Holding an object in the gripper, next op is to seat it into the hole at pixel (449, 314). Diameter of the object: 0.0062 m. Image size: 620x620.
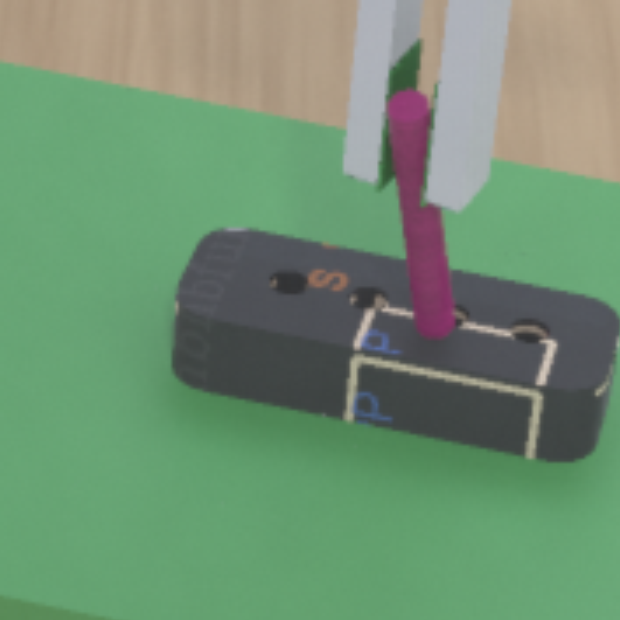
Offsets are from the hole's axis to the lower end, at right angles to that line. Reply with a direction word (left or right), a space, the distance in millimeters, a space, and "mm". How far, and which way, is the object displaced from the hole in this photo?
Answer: left 2.0 mm
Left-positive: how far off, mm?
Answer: 2.0 mm
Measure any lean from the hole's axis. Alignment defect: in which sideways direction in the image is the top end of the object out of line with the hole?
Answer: Left
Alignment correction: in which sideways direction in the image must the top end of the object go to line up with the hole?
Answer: Right
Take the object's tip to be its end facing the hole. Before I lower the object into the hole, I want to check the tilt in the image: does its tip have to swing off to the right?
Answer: No
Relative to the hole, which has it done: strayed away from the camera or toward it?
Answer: toward
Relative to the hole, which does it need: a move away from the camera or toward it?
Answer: away
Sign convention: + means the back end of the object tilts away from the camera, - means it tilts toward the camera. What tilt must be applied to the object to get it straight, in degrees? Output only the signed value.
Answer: +15
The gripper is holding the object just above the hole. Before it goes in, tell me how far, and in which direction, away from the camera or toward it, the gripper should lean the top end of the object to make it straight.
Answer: 15 degrees, away from the camera
